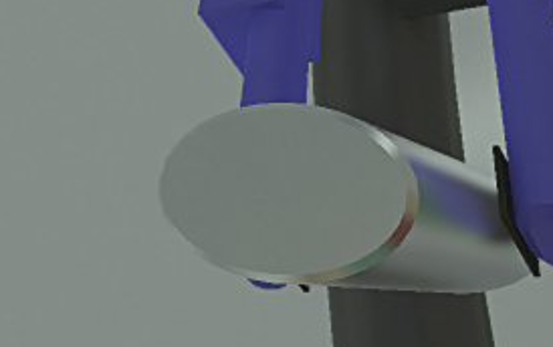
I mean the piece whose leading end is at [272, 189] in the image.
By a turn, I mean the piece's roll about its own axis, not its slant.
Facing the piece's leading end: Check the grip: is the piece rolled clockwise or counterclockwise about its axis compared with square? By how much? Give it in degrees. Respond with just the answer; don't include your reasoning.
Clockwise, 9.2°

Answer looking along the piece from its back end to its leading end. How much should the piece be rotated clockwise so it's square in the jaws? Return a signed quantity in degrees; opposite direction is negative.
9.2

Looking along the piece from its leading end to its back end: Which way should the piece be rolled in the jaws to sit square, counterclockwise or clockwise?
Counterclockwise

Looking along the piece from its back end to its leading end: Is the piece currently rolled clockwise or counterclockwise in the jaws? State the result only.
Counterclockwise
